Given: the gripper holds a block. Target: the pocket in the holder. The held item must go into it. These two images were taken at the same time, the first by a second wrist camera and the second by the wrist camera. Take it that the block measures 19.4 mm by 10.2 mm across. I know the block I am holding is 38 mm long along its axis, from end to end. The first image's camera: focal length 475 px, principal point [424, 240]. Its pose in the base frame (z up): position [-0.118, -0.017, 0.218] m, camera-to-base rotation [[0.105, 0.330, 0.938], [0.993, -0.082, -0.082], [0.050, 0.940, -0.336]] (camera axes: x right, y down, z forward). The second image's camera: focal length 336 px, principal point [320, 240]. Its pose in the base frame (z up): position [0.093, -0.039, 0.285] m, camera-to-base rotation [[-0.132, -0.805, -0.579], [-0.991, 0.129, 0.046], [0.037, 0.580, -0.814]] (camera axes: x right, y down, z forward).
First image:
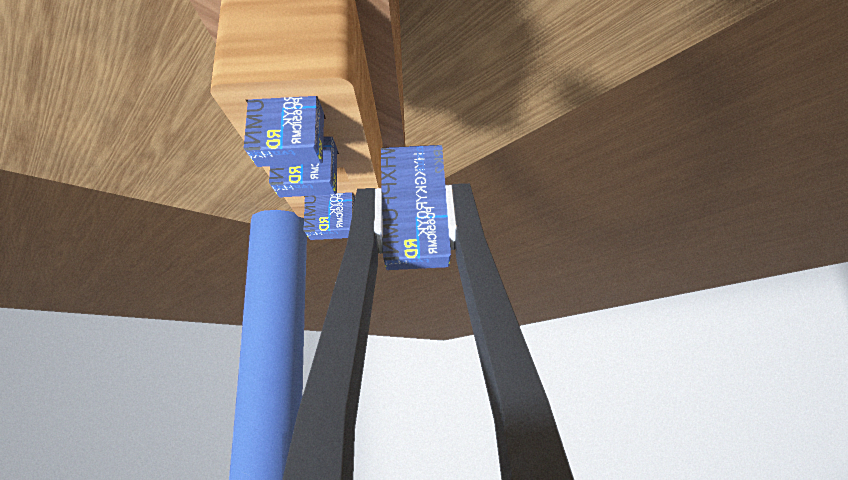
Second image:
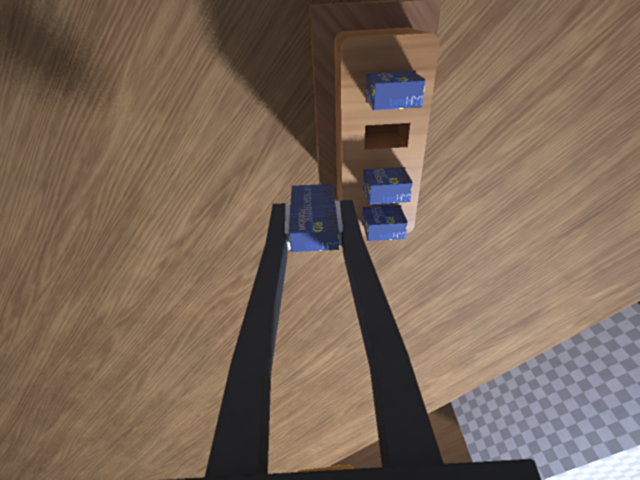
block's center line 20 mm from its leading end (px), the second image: [313, 216]
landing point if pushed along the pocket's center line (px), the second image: [312, 187]
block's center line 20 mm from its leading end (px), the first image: [414, 209]
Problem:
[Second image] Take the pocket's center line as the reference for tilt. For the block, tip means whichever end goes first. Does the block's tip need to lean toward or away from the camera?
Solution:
It needs to lean away from the camera.
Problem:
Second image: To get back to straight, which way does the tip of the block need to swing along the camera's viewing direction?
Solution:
Away from the camera
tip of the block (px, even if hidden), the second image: [312, 193]
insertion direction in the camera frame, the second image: [-0.04, -0.58, 0.81]
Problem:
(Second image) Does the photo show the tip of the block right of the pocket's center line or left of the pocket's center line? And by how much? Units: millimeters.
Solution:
40 mm left
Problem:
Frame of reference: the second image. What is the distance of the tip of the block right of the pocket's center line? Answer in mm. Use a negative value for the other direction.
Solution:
-40
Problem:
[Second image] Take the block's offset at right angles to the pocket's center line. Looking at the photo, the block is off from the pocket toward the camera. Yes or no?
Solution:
No
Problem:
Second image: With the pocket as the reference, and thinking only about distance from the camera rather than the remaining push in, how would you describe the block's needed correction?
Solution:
Closer to the camera
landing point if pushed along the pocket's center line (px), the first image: [411, 137]
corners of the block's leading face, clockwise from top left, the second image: [292, 185], [331, 184], [331, 200], [294, 202]
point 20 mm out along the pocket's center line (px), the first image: [318, 225]
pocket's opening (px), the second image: [386, 136]
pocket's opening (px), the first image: [319, 176]
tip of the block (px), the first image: [411, 154]
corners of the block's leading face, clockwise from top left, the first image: [382, 147], [440, 144], [439, 160], [384, 162]
